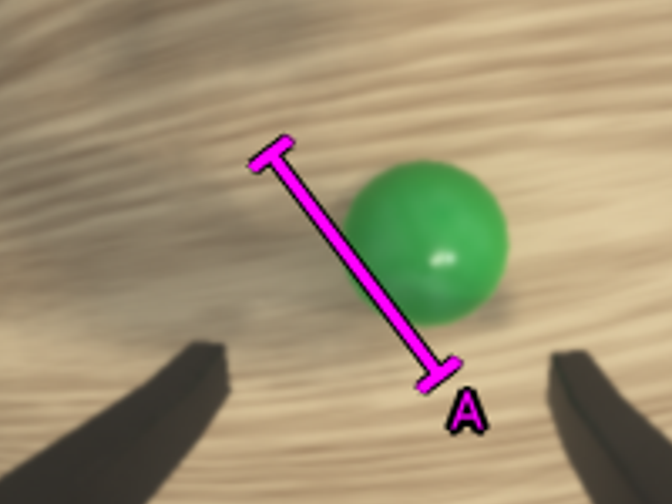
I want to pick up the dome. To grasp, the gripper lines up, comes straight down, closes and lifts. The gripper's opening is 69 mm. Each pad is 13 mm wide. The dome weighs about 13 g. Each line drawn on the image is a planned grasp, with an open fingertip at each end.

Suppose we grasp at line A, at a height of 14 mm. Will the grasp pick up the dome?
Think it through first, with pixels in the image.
Open fingertips: [270, 153] and [438, 374]
Way in: clear.
The fingers overlap it by 6 mm from their tips.
They meet a corner or a slope.
That's too steep for friction to hold.
Answer: No.
